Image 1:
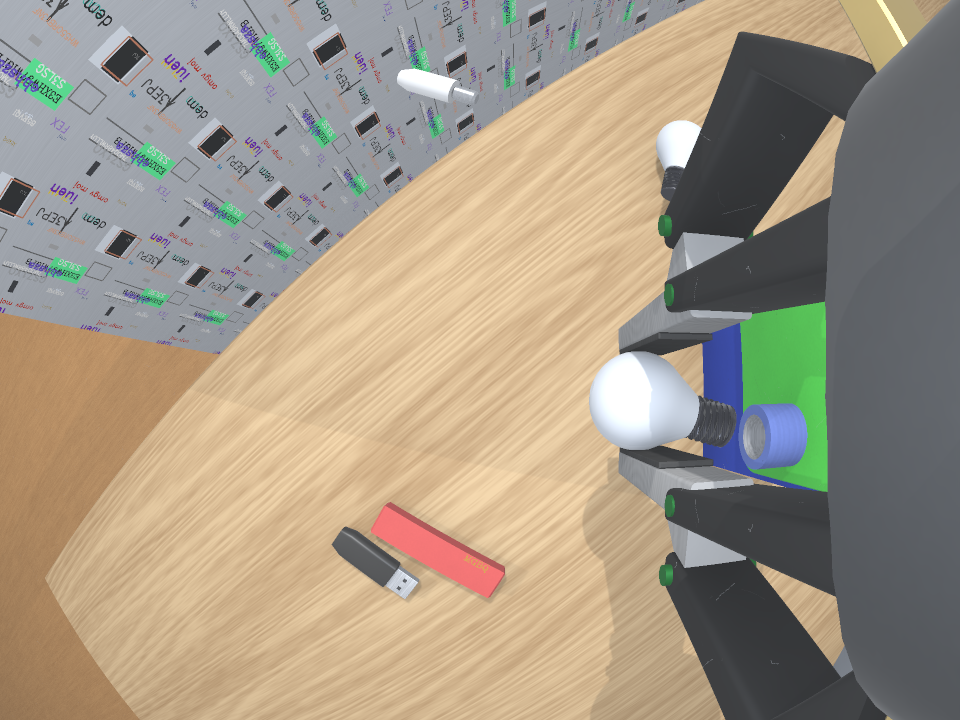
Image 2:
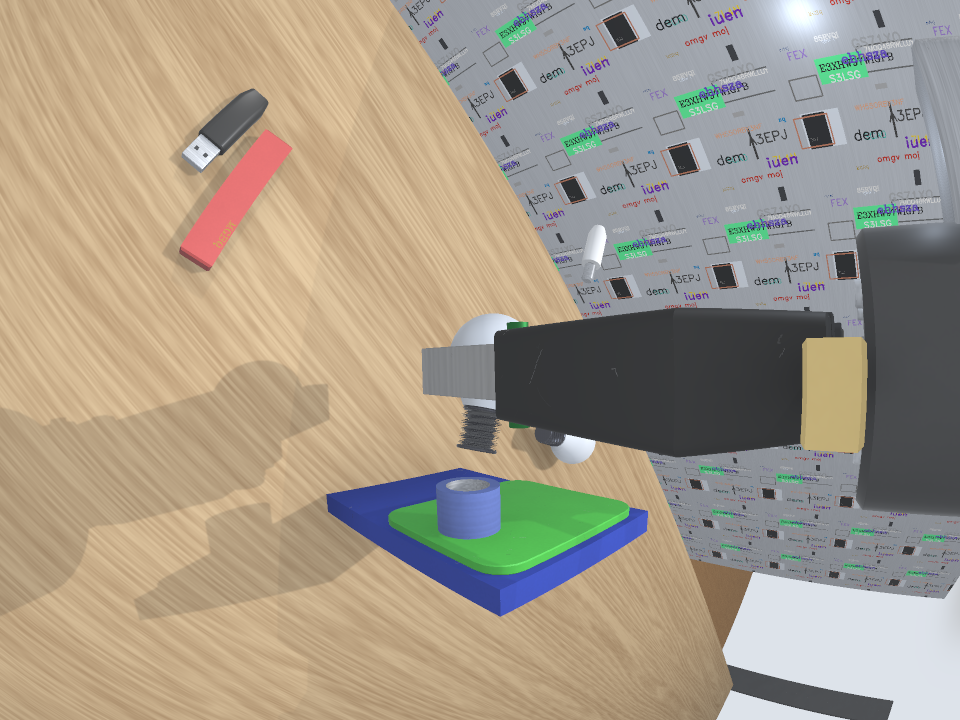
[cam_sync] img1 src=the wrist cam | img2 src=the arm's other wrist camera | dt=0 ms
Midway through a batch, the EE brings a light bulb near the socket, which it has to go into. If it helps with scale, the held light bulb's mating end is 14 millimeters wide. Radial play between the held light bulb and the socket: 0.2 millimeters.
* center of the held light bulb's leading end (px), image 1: [725, 426]
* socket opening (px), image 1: [753, 437]
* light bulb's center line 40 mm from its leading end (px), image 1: [611, 393]
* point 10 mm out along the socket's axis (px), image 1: [728, 438]
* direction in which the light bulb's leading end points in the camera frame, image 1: [0.96, 0.27, -0.08]
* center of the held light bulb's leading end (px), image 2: [476, 450]
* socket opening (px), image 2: [467, 484]
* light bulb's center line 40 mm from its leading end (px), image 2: [497, 333]
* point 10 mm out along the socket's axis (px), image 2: [467, 455]
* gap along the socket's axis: 11 mm
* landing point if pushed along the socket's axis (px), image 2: [477, 482]
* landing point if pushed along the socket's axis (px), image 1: [754, 425]
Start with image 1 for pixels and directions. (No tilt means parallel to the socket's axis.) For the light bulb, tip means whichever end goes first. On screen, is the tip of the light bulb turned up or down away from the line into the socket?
down
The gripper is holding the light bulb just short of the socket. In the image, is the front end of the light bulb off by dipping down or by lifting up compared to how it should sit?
down
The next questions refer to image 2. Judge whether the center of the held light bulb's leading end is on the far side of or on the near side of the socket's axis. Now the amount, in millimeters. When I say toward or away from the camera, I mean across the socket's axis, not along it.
far side, 2 mm
